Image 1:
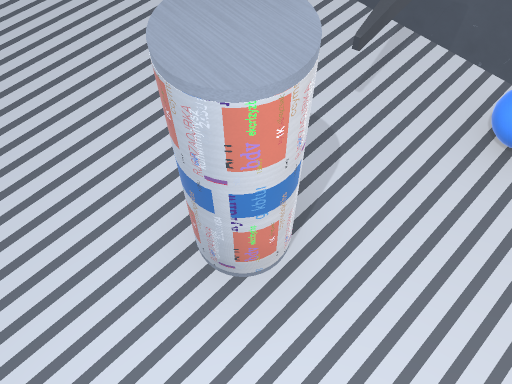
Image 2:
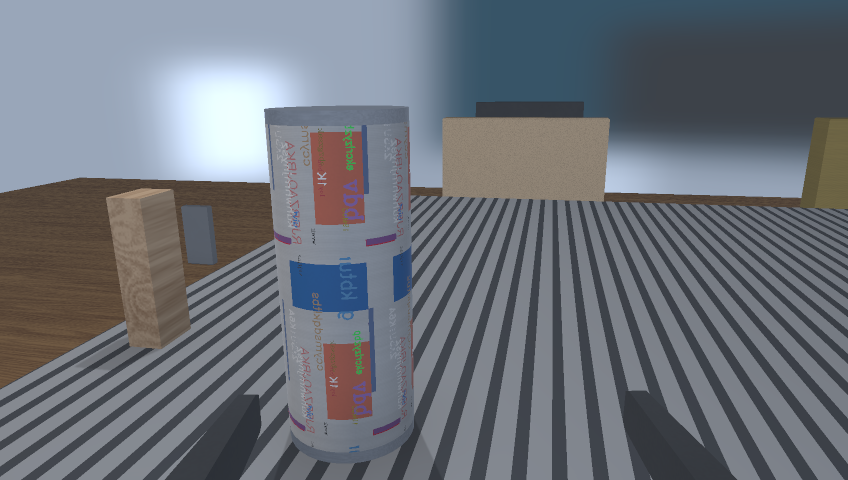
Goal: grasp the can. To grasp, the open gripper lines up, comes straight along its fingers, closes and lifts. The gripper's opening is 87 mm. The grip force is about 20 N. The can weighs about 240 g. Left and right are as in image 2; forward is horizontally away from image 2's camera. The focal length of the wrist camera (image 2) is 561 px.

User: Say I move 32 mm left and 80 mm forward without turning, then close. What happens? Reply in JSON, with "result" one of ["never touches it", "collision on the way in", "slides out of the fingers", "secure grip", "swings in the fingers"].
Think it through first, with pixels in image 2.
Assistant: Open fingertips: (235, 292) and (466, 290)
Their height above the table: 67 mm
Way in: clear.
The fingers overlap it by 11 mm from their tips.
They meet a corner or a slope.
That's too steep for friction to hold.
Answer: {"result": "slides out of the fingers"}
